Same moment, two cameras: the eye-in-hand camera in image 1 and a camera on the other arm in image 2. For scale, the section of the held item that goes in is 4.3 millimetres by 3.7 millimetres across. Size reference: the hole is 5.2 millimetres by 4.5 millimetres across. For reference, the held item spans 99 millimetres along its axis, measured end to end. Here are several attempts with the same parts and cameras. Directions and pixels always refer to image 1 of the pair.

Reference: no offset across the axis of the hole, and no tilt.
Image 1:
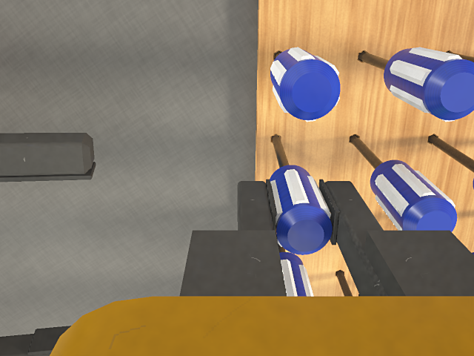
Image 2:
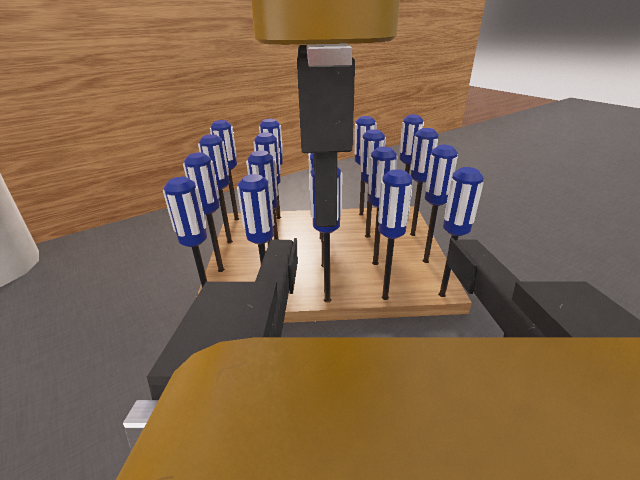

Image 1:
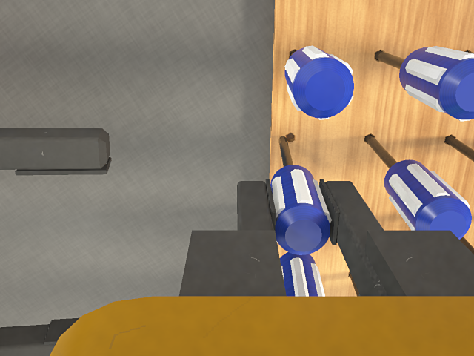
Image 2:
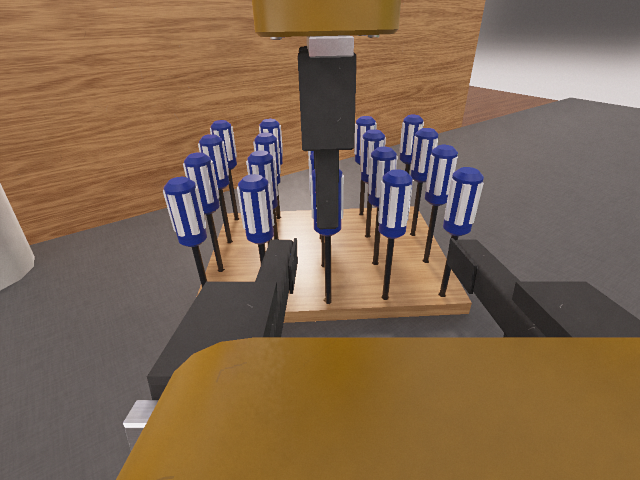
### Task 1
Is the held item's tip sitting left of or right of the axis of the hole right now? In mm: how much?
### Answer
4.0 mm left
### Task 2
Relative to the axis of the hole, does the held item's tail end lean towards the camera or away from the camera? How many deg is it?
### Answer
0°

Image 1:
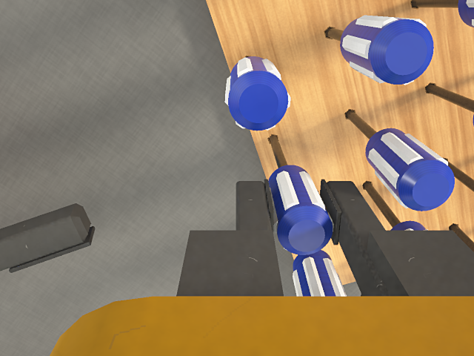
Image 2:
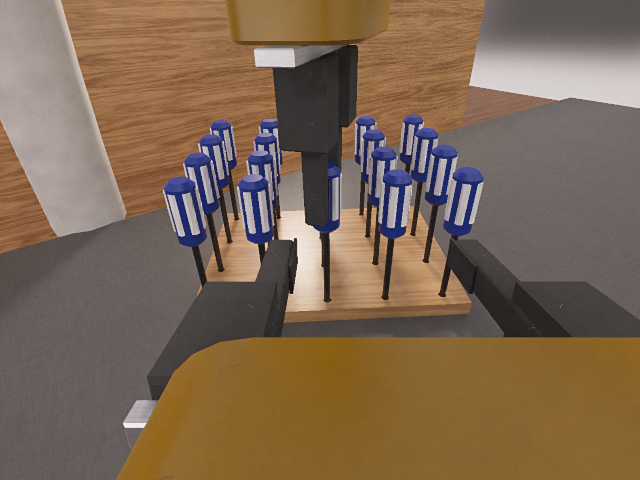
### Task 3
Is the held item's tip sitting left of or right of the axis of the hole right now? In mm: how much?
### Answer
0.1 mm right
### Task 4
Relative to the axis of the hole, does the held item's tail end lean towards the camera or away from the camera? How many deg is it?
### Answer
0°
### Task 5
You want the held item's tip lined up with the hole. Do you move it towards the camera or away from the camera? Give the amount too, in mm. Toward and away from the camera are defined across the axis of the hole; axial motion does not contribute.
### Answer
0.2 mm away
